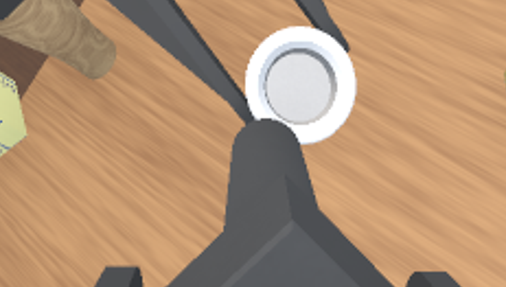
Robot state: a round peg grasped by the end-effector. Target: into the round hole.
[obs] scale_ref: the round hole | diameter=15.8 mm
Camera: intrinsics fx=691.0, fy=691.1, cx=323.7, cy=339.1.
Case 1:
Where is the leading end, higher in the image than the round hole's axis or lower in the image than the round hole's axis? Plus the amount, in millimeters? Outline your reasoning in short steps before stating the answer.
Leading end at (266, 154), round hole at (301, 87)
Gap along the axis ≈ 1.3 mm
Pushed straight in, it lands at (266, 153)
Its miss has a component of 66.6 px down in the image
Scale that way ≈ 4.81 px/mm
Offset = 66.6 / 4.81 = 13.8 mm
Answer: lower, 13.8 mm
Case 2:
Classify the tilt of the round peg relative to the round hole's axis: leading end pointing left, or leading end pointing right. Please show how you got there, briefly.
Leading end at (266, 154)
50 mm back along its center line: (273, 228)
If it were straight, that would be at (260, 181)
The difference has a component of 11.4 px right
At about 6.53 px/mm, that's 11.4 / 6.53 = 1.7 mm
Its tail end leans asin(1.7 / 50) = 2° that way, so its leading end points left
Answer: left
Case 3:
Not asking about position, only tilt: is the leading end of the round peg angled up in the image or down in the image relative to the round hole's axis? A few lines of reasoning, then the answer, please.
Leading end at (266, 154)
50 mm back along its center line: (273, 228)
If it were straight, that would be at (260, 181)
The difference has a component of 48.4 px down in the image
At about 6.57 px/mm, that's 48.4 / 6.57 = 7.4 mm
Its tail end leans asin(7.4 / 50) = 9° that way, so its leading end points up in the image
Answer: up
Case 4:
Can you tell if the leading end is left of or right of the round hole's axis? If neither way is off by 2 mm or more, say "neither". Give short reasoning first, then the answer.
Leading end at (266, 154), round hole at (301, 87)
Gap along the axis ≈ 1.3 mm
Pushed straight in, it lands at (266, 153)
Its miss has a component of 35.4 px left
Scale that way ≈ 4.59 px/mm
Offset = 35.4 / 4.59 = 7.7 mm
Answer: left
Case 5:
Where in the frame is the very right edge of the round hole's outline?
(337, 87)
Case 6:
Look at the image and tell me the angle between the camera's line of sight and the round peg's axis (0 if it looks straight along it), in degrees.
13 degrees
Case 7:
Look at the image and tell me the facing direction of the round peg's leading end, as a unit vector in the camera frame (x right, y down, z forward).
[-0.09, -0.47, 0.88]
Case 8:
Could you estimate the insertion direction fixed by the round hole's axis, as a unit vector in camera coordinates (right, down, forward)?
[-0.06, -0.33, 0.94]
